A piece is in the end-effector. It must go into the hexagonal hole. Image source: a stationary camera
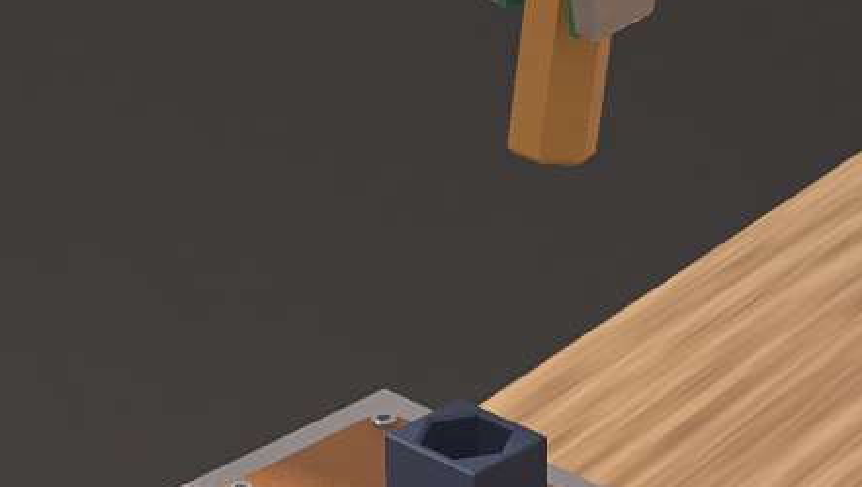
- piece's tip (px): x=551, y=154
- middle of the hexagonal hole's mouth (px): x=466, y=434
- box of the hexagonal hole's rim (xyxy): [420, 412, 511, 456]
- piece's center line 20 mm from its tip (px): x=564, y=50
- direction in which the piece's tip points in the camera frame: [-0.14, 0.94, 0.32]
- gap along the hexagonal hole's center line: 55.5 mm
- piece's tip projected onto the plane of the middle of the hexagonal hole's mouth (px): x=548, y=416
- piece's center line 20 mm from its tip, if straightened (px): x=552, y=54
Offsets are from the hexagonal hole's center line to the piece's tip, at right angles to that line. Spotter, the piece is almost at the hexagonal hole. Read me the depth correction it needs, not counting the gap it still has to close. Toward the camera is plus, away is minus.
+7.4 mm
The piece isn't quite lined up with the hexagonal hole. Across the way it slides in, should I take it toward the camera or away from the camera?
toward
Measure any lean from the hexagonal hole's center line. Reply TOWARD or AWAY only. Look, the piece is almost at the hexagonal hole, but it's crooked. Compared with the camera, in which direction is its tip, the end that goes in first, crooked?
TOWARD
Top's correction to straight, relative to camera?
7° toward the camera.
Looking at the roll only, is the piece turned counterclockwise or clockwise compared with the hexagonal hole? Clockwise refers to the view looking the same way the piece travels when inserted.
clockwise
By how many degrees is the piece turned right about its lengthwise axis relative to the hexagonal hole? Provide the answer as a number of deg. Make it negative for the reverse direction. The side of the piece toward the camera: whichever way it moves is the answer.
-4
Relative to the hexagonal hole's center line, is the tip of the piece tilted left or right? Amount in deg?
left, 6°
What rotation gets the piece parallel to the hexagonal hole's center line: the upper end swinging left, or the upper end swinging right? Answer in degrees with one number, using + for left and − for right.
6
